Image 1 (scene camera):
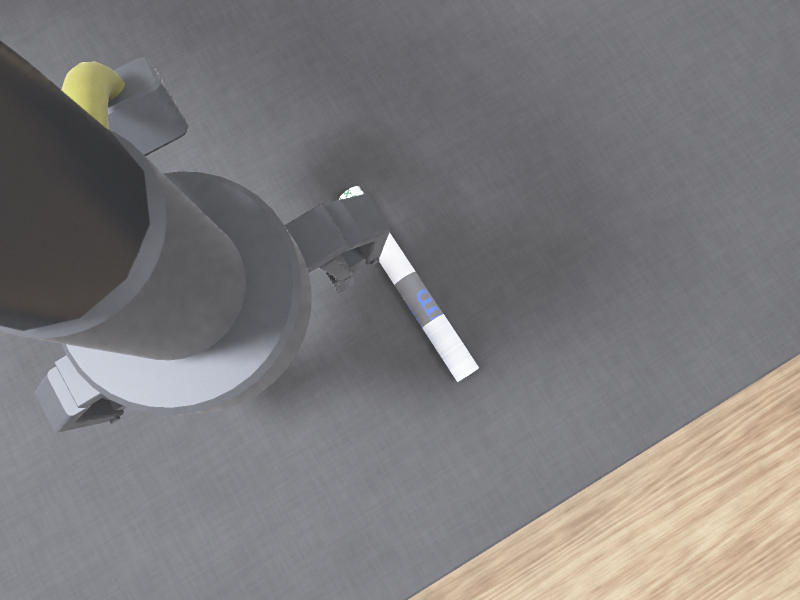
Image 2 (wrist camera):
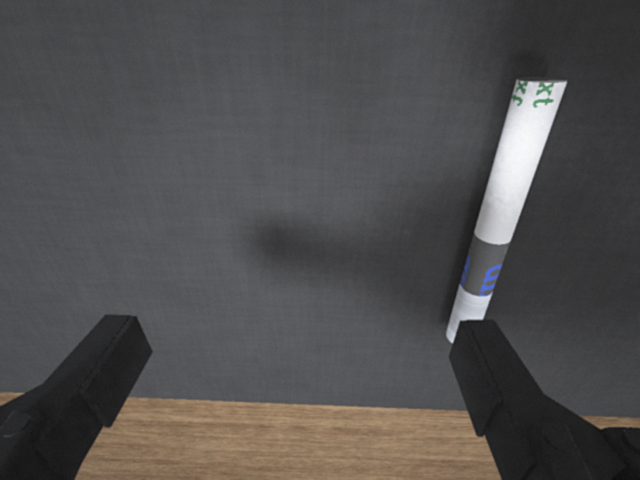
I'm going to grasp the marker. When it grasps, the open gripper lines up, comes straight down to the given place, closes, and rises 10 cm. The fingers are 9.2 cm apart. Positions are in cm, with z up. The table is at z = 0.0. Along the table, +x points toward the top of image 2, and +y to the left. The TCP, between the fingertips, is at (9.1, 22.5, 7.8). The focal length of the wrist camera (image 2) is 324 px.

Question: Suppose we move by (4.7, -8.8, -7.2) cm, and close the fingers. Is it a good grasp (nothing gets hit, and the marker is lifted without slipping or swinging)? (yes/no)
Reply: yes
